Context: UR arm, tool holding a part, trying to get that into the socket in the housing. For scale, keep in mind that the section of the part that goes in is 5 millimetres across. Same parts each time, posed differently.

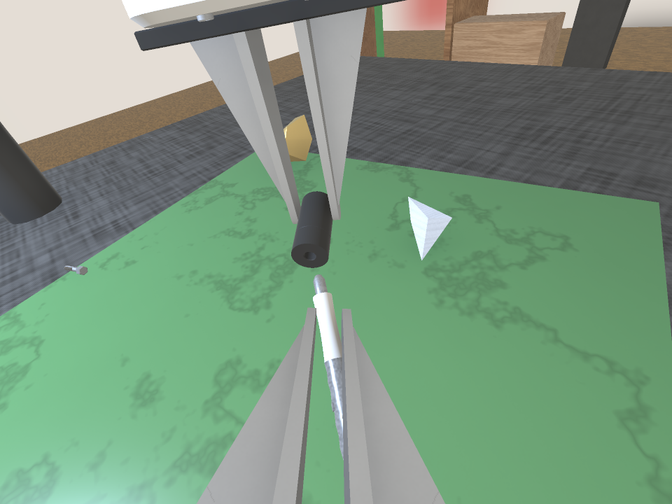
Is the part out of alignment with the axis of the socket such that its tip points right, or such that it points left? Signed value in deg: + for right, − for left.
-17
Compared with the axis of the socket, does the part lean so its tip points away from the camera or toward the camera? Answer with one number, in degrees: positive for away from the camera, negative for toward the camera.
-7

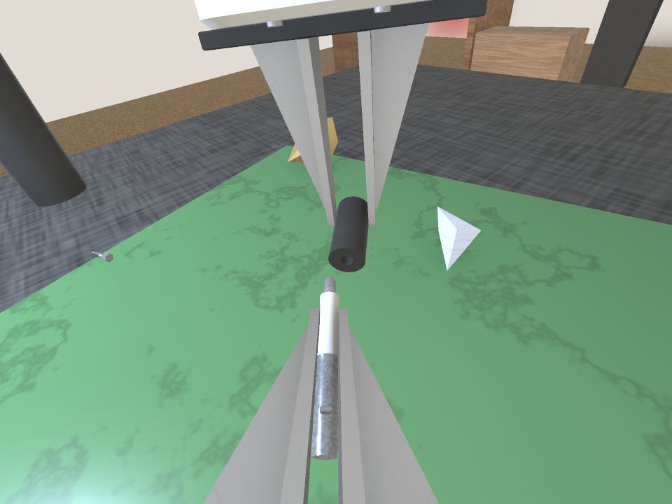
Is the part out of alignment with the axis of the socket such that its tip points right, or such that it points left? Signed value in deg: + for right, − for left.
-6
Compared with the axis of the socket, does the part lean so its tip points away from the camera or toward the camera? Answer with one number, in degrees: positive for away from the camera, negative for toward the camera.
1

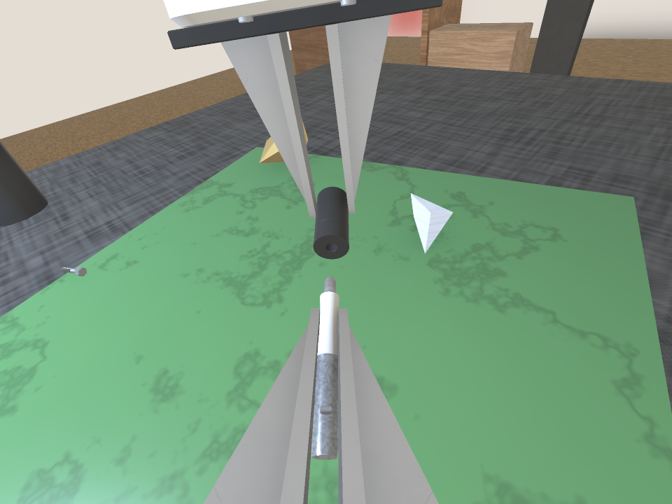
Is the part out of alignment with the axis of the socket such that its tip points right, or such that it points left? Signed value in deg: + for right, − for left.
0
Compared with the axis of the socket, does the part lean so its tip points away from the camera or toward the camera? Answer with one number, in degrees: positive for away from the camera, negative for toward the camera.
0

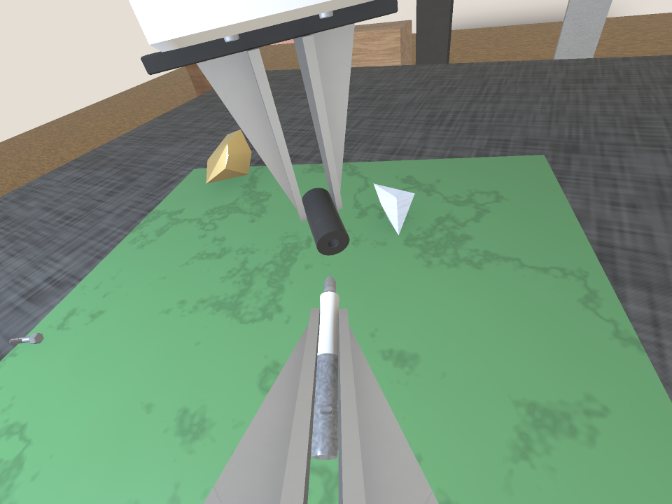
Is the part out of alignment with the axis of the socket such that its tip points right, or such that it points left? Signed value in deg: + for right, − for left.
17

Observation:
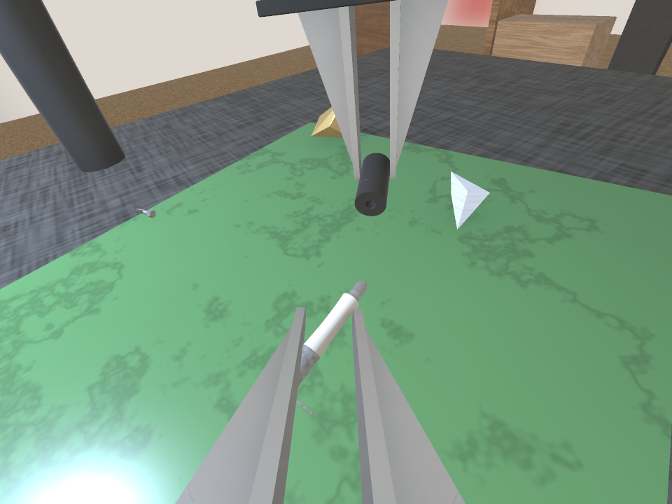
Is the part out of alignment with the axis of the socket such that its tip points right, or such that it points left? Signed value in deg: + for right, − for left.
26
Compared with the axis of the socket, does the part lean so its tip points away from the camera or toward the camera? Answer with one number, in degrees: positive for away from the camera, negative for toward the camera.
-6

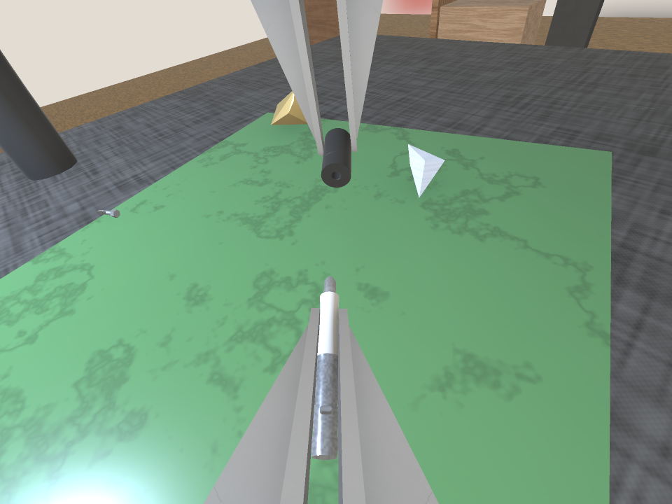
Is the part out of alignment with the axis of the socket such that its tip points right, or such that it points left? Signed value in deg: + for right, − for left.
-1
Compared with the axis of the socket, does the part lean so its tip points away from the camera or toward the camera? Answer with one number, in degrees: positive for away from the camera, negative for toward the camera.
3

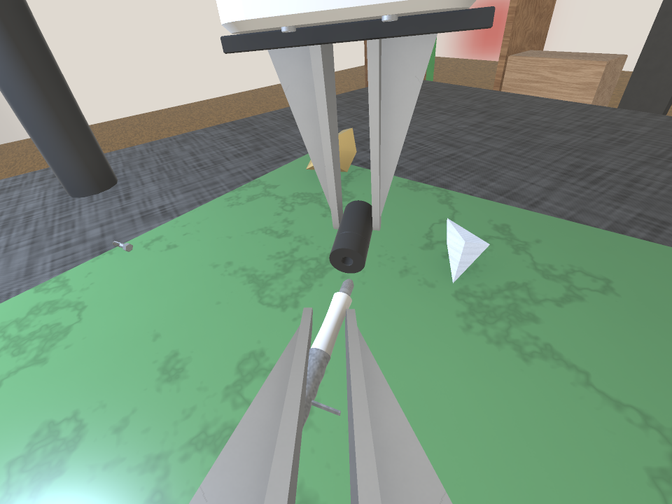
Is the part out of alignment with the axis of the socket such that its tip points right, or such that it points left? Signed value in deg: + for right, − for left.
7
